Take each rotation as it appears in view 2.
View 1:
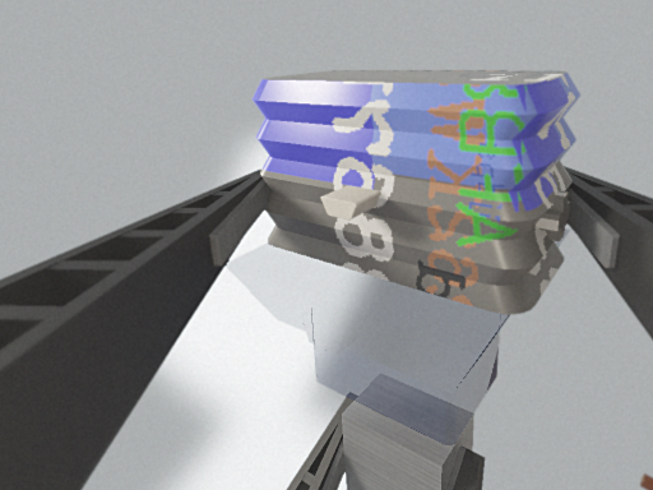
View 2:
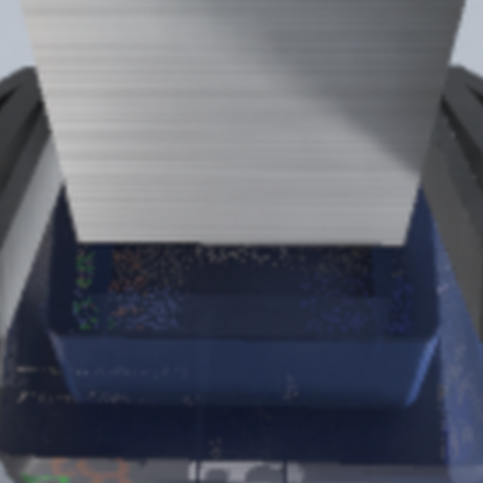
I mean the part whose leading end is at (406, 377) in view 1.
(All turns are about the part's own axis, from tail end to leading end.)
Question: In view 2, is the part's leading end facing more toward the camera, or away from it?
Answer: Toward
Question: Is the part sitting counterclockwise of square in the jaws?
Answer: Yes
